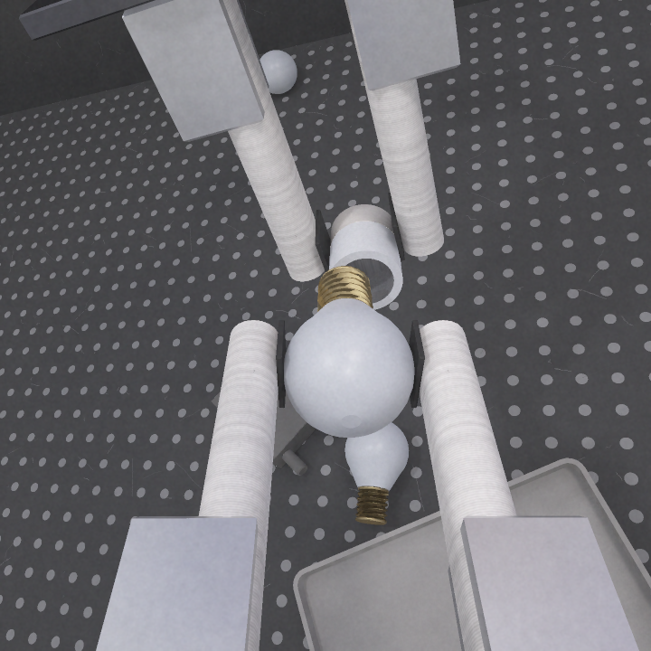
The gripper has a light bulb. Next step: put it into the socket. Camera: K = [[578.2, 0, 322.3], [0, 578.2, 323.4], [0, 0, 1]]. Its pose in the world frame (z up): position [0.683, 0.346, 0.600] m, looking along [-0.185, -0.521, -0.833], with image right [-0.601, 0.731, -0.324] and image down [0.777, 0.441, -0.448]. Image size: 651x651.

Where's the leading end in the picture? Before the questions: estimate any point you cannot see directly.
[344, 286]
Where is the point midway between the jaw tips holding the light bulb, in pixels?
[347, 345]
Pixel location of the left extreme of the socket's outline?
[337, 282]
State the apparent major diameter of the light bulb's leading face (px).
48 px
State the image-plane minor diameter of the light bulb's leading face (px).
38 px
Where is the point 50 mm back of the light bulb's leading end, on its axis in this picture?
[350, 405]
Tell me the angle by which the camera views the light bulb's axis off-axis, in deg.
37 degrees
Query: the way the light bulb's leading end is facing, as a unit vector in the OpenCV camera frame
[0.00, -0.65, 0.76]
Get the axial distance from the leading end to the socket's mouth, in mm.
3.5 mm
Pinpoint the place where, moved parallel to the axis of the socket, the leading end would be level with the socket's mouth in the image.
[344, 279]
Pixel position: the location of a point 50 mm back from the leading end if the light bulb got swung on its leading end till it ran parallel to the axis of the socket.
[342, 404]
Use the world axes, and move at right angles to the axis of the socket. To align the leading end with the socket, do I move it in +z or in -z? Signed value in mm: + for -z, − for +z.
+2.8
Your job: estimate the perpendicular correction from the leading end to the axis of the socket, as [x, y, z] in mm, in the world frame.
[-3.7, 5.3, -2.8]
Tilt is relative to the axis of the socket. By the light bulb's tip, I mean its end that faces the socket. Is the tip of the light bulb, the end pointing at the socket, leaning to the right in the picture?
No
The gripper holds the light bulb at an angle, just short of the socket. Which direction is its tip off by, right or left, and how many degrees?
Left, 2 degrees
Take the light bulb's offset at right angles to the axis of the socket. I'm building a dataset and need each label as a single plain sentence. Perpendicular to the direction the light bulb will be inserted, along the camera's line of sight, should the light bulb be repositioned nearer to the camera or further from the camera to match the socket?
It should be repositioned further from the camera.
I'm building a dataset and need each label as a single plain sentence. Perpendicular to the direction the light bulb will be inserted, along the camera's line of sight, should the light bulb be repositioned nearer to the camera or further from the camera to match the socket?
It should be repositioned further from the camera.
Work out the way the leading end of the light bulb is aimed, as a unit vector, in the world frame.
[-0.64, -0.69, -0.34]
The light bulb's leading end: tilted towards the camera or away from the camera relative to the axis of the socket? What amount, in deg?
towards, 1 degree
